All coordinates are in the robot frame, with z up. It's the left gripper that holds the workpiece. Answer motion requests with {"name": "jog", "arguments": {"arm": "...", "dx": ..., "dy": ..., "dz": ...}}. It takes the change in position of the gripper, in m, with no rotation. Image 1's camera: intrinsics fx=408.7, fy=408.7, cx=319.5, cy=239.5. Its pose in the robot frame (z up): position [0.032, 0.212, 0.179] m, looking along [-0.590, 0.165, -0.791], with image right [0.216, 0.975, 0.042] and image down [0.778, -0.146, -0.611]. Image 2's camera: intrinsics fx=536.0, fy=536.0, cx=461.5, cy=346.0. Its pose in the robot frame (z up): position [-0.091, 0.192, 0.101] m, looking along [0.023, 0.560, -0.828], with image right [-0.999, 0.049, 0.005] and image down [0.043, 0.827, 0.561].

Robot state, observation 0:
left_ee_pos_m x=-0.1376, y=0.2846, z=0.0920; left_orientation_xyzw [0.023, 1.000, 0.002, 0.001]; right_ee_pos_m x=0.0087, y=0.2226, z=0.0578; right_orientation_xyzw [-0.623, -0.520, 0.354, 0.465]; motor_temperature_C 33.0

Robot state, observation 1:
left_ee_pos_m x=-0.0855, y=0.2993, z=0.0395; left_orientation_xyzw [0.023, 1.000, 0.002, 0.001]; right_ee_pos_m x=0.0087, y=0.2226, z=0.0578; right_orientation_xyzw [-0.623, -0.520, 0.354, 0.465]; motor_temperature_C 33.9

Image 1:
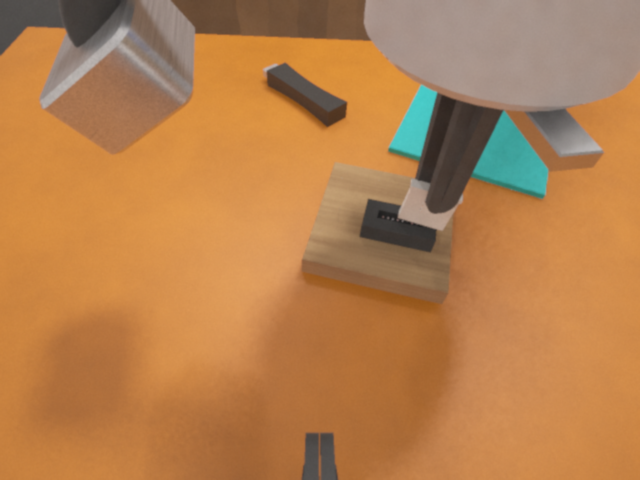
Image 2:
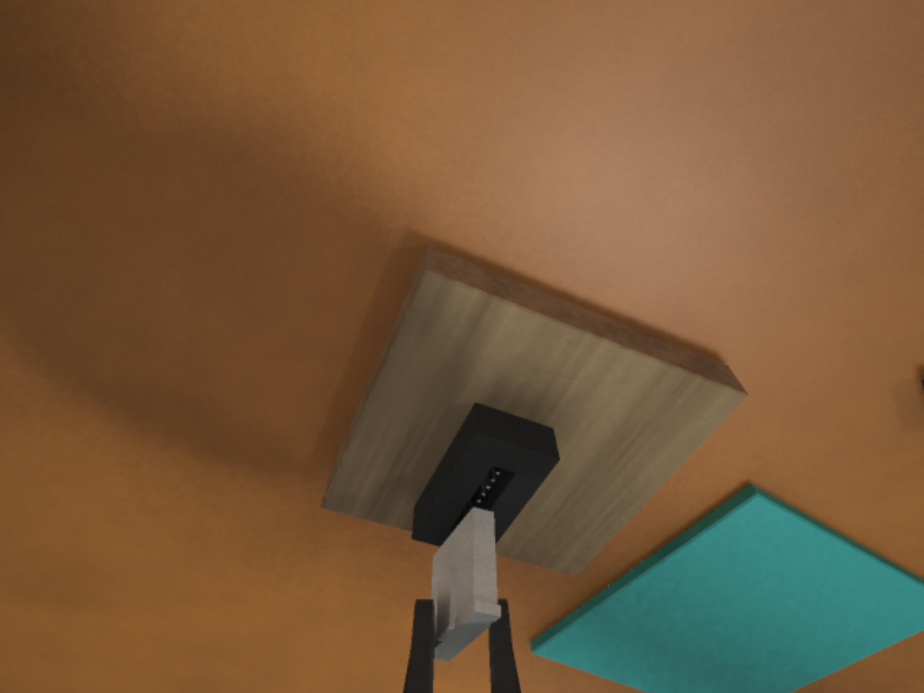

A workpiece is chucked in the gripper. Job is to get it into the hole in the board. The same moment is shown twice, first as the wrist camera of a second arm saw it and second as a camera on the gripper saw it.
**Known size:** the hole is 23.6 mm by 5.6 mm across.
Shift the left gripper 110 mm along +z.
{"name": "jog", "arguments": {"arm": "left", "dx": 0.0000, "dy": 0.0000, "dz": 0.1100}}
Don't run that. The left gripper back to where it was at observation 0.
{"name": "jog", "arguments": {"arm": "left", "dx": -0.0521, "dy": -0.0147, "dz": 0.0525}}
